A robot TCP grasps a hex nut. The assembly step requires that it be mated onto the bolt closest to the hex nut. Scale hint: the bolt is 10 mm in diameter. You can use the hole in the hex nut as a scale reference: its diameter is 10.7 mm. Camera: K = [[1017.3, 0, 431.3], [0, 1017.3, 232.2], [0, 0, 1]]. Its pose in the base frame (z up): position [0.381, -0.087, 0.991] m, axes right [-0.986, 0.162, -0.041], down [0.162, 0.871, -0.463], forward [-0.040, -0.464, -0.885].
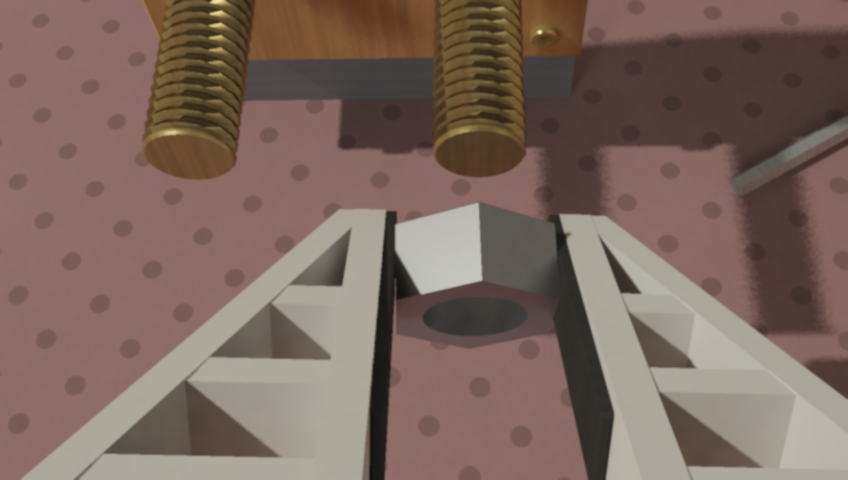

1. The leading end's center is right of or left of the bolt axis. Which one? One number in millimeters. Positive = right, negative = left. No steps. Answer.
-0.8
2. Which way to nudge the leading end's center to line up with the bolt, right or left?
Right
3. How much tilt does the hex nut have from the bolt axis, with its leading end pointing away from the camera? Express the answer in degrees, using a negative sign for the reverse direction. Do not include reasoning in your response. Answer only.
-1
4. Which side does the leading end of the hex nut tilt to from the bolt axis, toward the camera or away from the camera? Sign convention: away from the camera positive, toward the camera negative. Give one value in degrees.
-1
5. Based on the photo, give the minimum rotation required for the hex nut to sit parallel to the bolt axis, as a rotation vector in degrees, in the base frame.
[1, 0, -2]
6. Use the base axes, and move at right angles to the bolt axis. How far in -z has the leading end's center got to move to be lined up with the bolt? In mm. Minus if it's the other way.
-5.2
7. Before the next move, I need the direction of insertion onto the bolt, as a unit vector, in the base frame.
[-0.18, -0.98, 0.00]
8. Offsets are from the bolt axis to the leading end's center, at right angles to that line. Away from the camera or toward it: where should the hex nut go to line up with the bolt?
Toward it
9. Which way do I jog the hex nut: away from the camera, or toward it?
toward
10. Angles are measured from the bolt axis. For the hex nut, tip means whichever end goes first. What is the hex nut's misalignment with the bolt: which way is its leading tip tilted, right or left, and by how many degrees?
Left, 2 degrees
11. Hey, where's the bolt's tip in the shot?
(479, 155)
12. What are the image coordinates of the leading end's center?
(472, 241)
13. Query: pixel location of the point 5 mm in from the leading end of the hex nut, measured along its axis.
(474, 285)
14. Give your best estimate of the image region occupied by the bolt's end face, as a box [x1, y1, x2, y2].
[433, 129, 525, 178]
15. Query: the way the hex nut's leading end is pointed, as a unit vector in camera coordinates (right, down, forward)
[-0.02, -0.89, 0.45]
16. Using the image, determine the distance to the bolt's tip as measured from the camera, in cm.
10.6 cm
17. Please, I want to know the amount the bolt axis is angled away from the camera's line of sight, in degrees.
58
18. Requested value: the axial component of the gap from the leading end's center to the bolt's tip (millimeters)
7.5
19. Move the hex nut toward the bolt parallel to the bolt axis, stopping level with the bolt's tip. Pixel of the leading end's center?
(471, 180)
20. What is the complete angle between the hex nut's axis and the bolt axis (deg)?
2
